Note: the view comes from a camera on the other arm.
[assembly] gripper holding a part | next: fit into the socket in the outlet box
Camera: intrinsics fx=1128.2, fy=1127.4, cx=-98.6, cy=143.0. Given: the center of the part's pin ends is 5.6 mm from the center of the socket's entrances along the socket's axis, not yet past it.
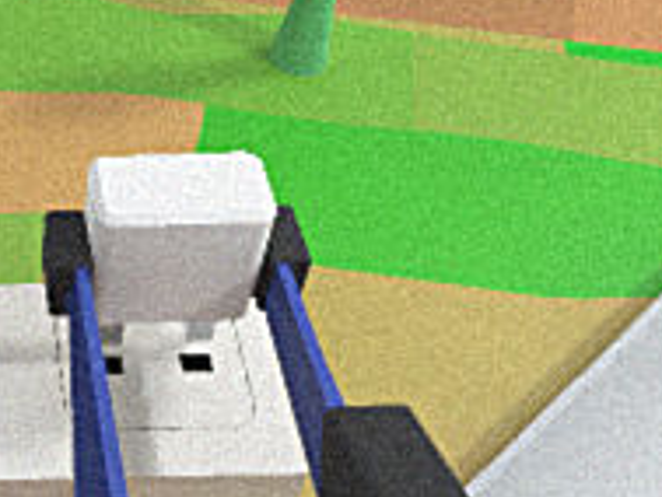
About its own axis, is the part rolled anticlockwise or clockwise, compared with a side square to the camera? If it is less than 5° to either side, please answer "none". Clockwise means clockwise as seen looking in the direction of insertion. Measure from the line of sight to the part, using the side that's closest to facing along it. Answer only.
anticlockwise
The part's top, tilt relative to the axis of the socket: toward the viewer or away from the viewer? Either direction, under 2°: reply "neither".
neither
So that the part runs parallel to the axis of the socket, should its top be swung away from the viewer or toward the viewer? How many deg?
toward, 1°
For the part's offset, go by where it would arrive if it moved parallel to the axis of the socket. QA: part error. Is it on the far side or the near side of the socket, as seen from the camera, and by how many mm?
Far side, 3.6 mm
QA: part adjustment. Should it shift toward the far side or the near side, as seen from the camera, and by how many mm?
Near side, 3.6 mm
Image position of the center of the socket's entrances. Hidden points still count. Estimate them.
[151, 363]
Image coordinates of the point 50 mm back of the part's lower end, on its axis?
[177, 201]
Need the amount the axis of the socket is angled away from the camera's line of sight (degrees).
34°
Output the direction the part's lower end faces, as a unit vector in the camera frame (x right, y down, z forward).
[0.05, 0.71, 0.71]
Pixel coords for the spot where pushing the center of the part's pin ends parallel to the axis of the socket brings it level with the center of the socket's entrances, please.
[149, 350]
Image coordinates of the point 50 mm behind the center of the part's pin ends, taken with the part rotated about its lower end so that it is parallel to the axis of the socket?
[182, 204]
